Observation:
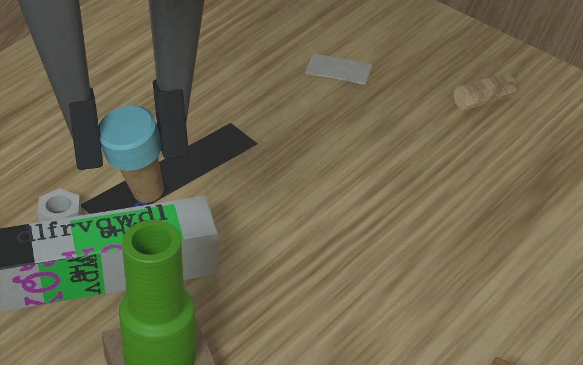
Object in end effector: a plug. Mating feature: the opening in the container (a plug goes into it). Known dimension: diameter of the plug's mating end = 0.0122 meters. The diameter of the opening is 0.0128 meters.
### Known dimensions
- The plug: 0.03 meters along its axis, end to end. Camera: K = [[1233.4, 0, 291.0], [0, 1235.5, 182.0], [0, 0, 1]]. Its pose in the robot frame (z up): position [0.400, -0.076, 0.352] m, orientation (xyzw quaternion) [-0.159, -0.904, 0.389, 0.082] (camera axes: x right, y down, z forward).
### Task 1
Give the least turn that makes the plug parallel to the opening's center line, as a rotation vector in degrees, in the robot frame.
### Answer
[4, -11, 0]
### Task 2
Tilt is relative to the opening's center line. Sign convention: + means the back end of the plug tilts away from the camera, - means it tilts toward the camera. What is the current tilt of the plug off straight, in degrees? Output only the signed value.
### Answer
-6
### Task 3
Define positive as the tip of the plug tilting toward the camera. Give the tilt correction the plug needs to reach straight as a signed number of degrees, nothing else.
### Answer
6
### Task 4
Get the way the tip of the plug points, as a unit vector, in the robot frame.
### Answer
[-0.19, -0.07, -0.98]
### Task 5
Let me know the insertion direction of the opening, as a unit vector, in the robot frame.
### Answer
[0.00, 0.00, -1.00]
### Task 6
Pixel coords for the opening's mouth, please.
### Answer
x=151, y=240
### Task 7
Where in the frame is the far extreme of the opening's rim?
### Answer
x=150, y=225
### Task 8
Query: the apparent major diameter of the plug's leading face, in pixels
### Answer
31
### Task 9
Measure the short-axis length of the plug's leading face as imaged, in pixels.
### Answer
23
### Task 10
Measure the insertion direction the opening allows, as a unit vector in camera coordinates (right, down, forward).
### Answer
[-0.02, 0.73, 0.68]
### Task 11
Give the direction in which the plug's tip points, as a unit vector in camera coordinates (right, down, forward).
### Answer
[0.13, 0.63, 0.77]
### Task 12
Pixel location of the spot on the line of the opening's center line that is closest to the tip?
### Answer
x=147, y=190
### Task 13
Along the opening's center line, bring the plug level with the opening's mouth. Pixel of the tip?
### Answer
x=152, y=240
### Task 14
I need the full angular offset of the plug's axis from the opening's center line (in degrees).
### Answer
12
